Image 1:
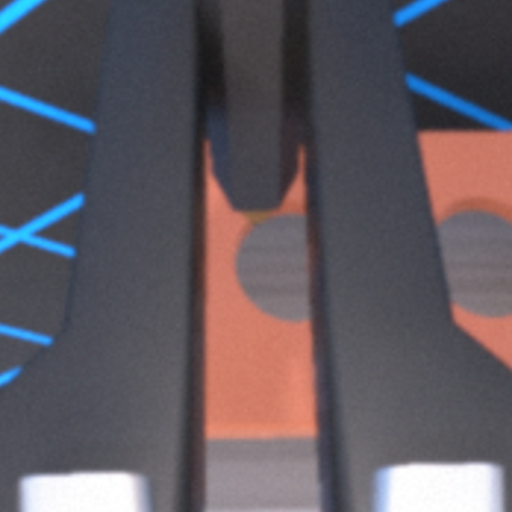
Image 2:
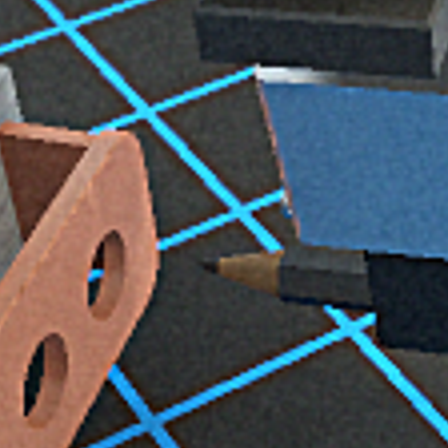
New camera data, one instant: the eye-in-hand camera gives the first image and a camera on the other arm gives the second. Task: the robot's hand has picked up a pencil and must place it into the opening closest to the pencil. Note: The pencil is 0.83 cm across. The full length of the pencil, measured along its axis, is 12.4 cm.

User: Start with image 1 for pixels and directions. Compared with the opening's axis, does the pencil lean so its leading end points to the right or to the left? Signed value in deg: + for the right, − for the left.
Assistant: 1
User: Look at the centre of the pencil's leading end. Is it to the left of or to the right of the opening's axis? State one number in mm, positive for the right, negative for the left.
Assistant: -4.2
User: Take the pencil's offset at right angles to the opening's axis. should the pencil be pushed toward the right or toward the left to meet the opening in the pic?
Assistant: toward the right
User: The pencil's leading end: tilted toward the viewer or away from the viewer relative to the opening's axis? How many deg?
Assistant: 3° away
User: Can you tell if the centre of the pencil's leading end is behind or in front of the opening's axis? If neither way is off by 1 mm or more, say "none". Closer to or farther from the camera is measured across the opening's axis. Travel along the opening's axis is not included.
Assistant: in front
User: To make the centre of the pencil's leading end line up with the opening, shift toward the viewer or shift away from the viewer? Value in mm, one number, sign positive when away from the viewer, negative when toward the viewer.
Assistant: 1.4
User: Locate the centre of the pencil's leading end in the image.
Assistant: (256, 222)
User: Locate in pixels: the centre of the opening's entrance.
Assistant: (293, 259)
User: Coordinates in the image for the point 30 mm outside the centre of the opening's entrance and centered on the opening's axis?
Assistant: (303, 130)
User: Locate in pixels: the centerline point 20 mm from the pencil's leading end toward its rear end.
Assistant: (254, 141)
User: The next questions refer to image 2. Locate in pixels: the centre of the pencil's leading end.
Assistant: (199, 264)
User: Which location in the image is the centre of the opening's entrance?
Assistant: (107, 276)
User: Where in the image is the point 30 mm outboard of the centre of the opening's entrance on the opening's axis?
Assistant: (309, 309)
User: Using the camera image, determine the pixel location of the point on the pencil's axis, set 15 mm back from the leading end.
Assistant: (299, 275)
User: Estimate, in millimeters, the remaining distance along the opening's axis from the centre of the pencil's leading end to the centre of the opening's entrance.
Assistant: 12.4 mm
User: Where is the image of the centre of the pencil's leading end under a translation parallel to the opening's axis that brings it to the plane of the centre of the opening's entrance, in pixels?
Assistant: (117, 251)
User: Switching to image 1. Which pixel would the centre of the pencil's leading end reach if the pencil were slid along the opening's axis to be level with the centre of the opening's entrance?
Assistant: (255, 270)
